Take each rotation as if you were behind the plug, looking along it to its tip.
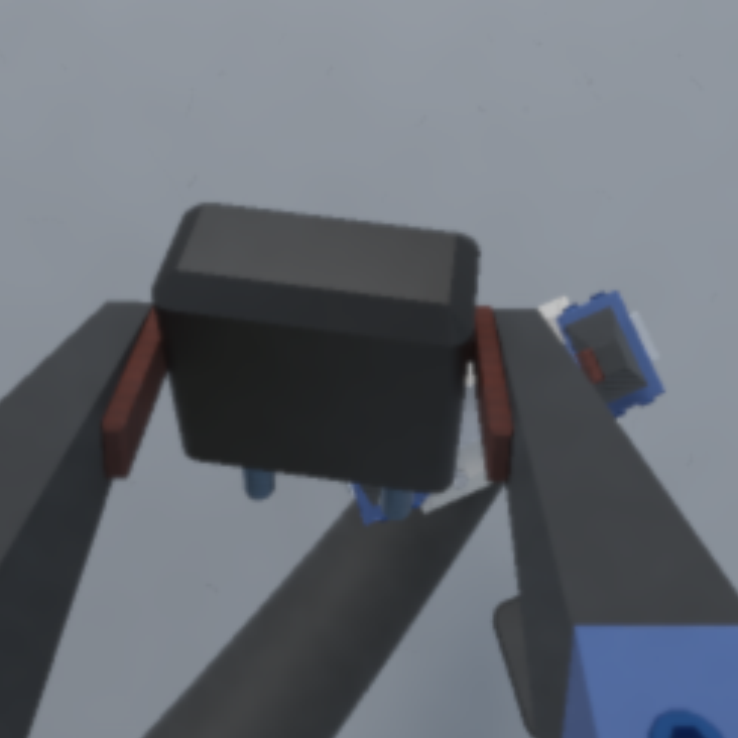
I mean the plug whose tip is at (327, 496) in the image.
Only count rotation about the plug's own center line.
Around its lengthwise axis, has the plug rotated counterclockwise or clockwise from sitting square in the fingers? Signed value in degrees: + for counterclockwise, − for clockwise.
-7
